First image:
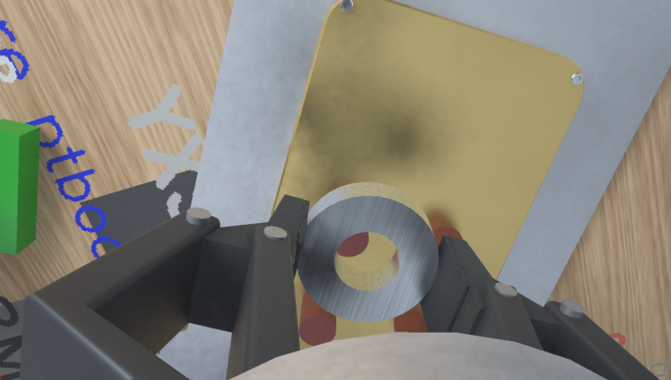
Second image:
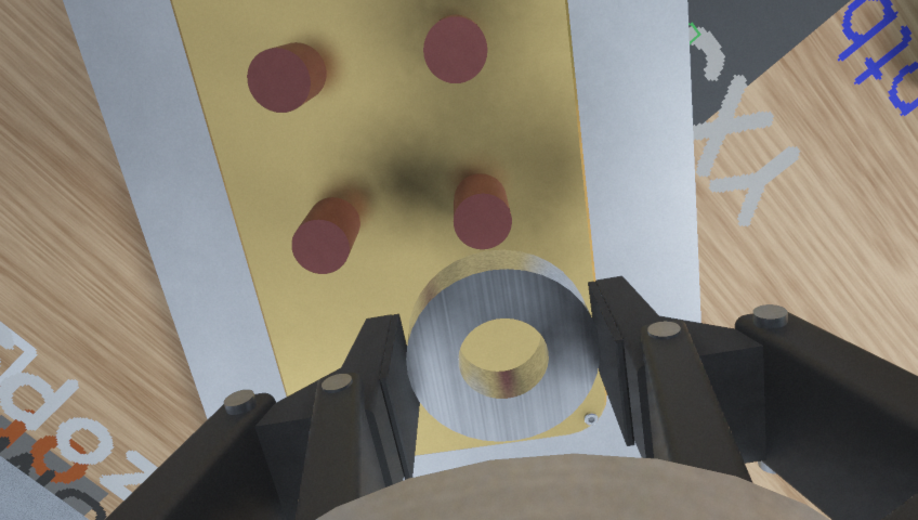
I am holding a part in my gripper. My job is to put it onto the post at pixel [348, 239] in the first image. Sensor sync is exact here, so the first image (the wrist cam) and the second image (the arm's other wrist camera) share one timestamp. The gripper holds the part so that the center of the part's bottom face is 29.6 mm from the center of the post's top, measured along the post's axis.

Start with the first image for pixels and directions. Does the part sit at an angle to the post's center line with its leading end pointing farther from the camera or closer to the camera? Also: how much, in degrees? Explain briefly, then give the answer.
If it were straight, the part would be seen about 27° from end-on
It's seen about 27° from end-on
Its tail end leans 27 - 27 = 0°
=> 0°
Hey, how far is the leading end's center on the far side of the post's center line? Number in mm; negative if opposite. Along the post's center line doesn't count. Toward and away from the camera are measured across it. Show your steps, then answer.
The first image: leading end at (366, 243), post at (348, 239)
The second image: leading end at (498, 334), post at (482, 222)
Let g be the gap along the axis, d the offset away from the first image's camera, and s the offset to the right in the first image
s ≈ 5.0 mm
In the first image it looks 1.5 mm out along the axis: 0.45 g + 0.89 d - 0.03 s = 1.5
In the second image it looks 22.3 mm out along the axis: 0.31 g - 0.86 d + 0.4 s = 22.3
Solving: g = 29.4 mm, d = -13.0 mm
=> -13.0
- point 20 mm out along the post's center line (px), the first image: (350, 269)
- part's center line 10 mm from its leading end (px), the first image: (367, 261)
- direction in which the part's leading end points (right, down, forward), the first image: [0.03, -0.35, 0.94]
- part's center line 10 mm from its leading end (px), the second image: (503, 359)
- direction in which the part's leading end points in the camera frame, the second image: [-0.03, -0.35, 0.94]
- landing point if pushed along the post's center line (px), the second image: (492, 277)
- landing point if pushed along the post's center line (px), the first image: (360, 202)
